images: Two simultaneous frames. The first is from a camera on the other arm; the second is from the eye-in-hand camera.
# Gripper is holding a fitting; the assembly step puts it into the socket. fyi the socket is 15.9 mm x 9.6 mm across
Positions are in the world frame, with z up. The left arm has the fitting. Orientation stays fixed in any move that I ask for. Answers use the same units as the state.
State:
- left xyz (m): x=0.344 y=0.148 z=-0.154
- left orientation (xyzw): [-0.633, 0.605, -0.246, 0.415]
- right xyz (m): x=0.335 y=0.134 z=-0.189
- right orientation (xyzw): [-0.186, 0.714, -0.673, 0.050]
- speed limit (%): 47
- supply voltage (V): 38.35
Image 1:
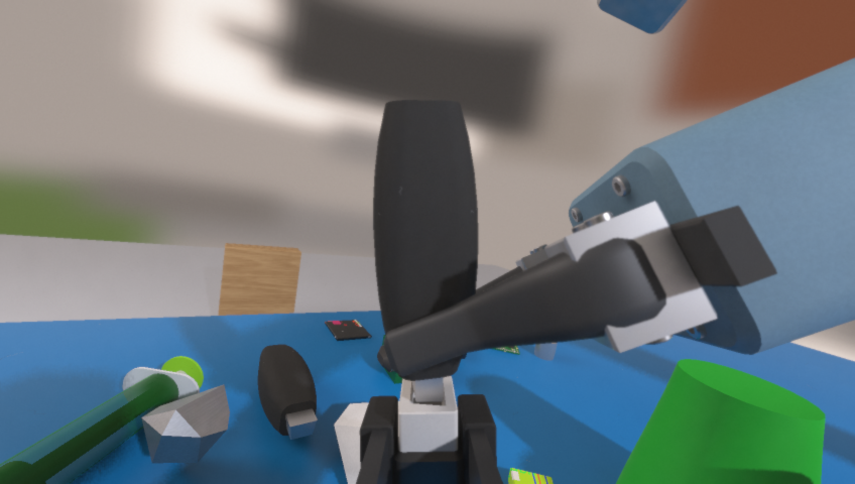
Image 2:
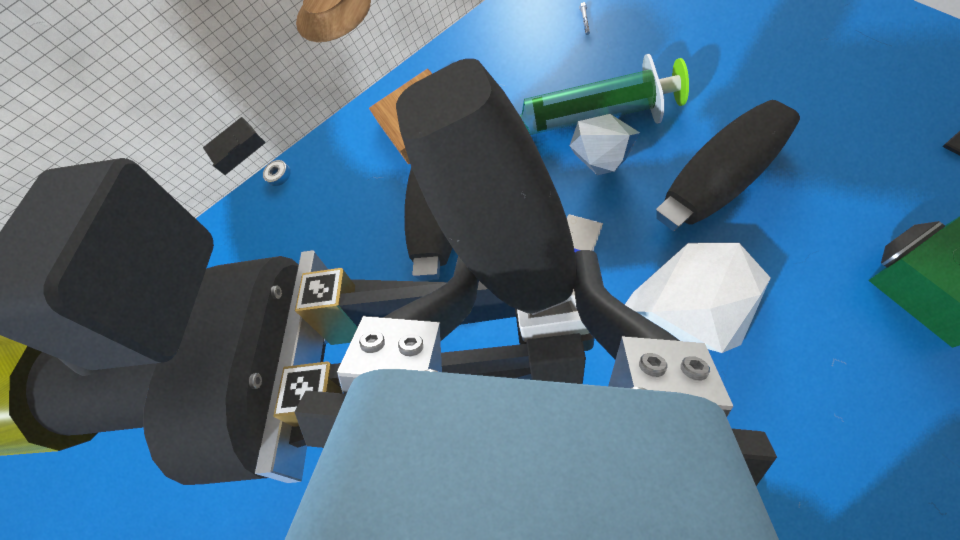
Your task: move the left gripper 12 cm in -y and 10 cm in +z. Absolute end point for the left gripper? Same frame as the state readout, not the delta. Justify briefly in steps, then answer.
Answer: Now at x=0.344 y=0.148 z=-0.154
Move by x=0.000 y=-0.120 z=0.100
x: 0.344 + 0.000 = 0.344
y: 0.148 - 0.120 = 0.028
z: -0.154 + 0.100 = -0.054
So: x=0.344 y=0.028 z=-0.054
